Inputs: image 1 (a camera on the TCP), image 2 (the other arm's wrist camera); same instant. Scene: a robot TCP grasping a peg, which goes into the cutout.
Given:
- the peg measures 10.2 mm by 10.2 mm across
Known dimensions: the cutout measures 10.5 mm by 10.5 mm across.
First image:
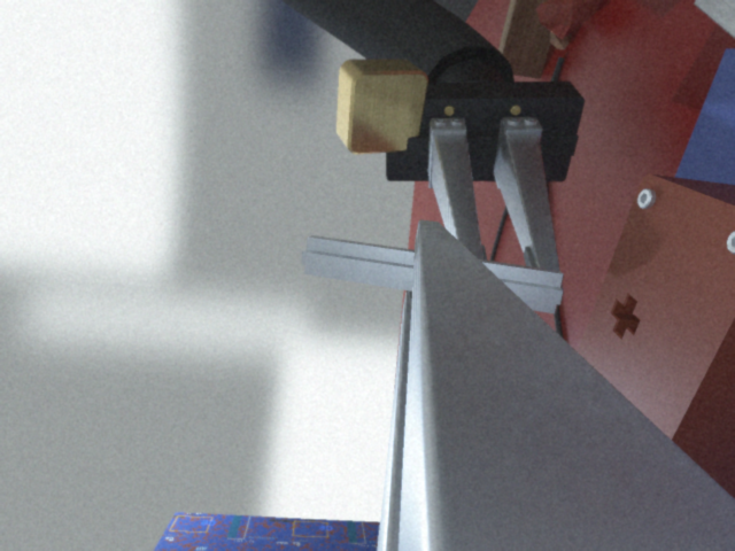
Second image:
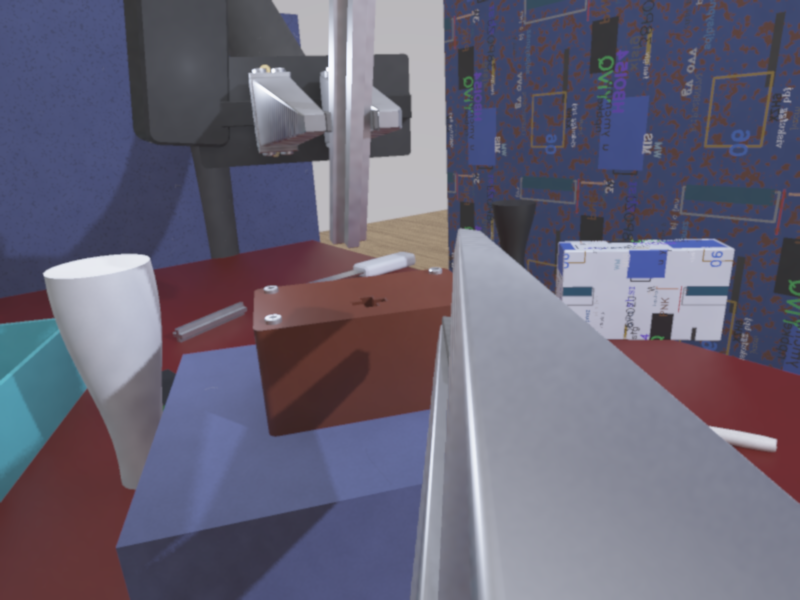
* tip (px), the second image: (347,240)
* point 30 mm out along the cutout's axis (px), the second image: (361,202)
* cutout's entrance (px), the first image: (624,316)
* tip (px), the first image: (558,292)
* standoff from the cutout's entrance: 19 mm
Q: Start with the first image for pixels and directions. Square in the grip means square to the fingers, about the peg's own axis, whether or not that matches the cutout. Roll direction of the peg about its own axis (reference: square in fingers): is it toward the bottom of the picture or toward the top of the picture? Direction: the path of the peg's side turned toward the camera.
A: up
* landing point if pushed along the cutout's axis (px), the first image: (631,299)
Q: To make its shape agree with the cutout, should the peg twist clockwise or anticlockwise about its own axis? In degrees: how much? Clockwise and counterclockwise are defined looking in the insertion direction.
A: clockwise, 9.6 degrees
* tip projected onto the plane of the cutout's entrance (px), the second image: (353,303)
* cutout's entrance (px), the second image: (369,301)
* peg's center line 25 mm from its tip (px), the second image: (349,156)
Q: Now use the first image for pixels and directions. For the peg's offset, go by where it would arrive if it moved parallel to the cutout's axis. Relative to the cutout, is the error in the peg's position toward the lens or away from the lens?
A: Toward the lens
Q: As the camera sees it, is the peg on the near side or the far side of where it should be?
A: the near side
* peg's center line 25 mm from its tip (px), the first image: (457,277)
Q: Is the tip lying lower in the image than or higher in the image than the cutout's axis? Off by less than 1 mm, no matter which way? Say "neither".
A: higher
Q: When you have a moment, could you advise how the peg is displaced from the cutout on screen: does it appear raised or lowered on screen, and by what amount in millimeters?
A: Raised, 4 mm
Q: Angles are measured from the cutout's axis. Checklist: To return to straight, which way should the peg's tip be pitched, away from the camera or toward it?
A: The tip should be pitched 14.9° away from the camera.
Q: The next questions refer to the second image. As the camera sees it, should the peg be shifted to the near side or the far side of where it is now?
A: the far side
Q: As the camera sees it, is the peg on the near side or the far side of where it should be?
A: the near side
